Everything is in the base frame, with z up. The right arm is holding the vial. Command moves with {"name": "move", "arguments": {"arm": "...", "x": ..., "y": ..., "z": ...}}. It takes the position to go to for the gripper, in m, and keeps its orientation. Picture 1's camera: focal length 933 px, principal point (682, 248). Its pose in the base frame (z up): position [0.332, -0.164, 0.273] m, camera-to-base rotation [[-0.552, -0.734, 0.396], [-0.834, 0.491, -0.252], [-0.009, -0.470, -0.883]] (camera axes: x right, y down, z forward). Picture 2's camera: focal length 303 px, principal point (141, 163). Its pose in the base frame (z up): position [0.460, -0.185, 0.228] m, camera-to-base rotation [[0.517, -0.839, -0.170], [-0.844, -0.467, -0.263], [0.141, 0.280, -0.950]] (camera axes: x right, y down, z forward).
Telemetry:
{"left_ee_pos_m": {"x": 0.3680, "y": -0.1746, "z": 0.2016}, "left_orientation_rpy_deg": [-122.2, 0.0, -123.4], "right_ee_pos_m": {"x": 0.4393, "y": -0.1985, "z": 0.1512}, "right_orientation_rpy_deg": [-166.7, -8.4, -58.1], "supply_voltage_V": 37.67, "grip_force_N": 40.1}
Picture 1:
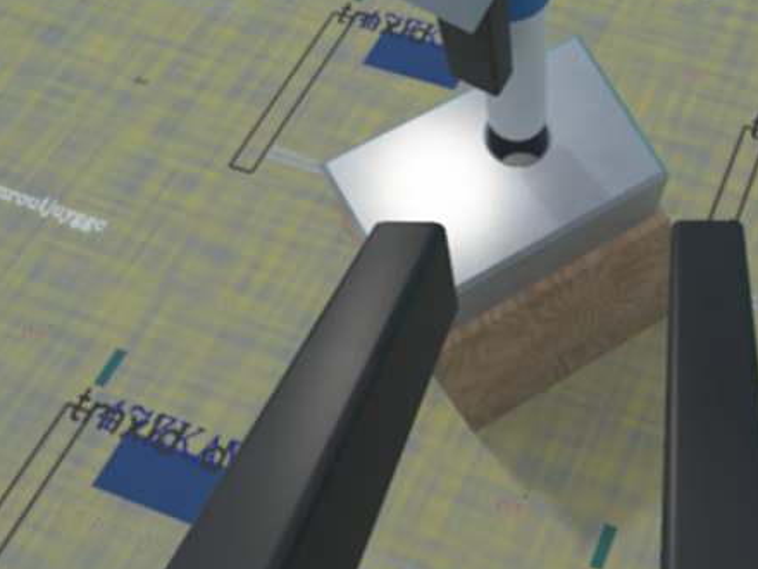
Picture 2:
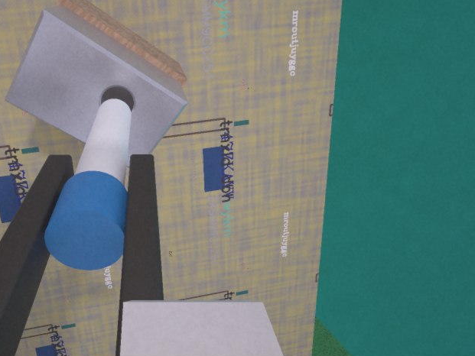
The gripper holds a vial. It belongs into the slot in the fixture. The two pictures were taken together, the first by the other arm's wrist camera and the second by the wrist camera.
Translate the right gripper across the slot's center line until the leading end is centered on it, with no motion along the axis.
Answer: {"name": "move", "arguments": {"arm": "right", "x": 0.4394, "y": -0.1984, "z": 0.1512}}
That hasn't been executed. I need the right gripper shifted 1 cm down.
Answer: {"name": "move", "arguments": {"arm": "right", "x": 0.4393, "y": -0.1985, "z": 0.1412}}
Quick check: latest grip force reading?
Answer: 40.1 N
